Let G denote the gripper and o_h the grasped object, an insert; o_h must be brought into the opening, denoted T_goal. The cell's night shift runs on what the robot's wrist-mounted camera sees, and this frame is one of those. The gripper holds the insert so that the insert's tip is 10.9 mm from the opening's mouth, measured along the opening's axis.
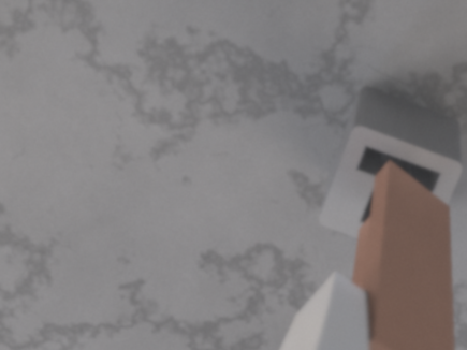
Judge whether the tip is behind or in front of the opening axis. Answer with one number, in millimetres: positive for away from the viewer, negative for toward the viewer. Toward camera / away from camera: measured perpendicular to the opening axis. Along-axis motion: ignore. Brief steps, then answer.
Tip at [395, 210], opening at [389, 194]
Gap along the axis ≈ 10.9 mm
Pushed straight in, it lands at [396, 191]
Its miss has a component of 4.0 px toward the viewer
Scale that way ≈ 3.99 px/mm
Offset = 4.0 / 3.99 = 1.0 mm
Answer: -1.0
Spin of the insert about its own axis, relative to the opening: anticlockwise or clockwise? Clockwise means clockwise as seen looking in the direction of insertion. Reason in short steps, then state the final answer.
Across its tip, its midline runs from [365, 187] to [424, 233]
Matched to the opening, that would run from [358, 197] to [431, 223]
So it's rolled about 19° clockwise
Answer: Clockwise
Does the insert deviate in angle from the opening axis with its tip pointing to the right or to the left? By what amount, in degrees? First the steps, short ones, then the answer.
Tip at [395, 210]
50 mm back along its center line: [387, 322]
If it were straight, that would be at [386, 325]
The difference has a component of 0.9 px to the right
At about 5.49 px/mm, that's 0.9 / 5.49 = 0.2 mm
Its back end leans asin(0.2 / 50) = 0° that way
Answer: 0°
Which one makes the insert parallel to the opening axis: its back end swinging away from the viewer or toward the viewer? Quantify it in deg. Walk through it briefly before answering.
Tip at [395, 210]
50 mm back along its center line: [387, 322]
If it were straight, that would be at [386, 325]
The difference has a component of 2.9 px toward the viewer
At about 4.72 px/mm, that's 2.9 / 4.72 = 0.6 mm
Its back end leans asin(0.6 / 50) = 1° that way, so its tip points away from the viewer
Answer: Away, 1°
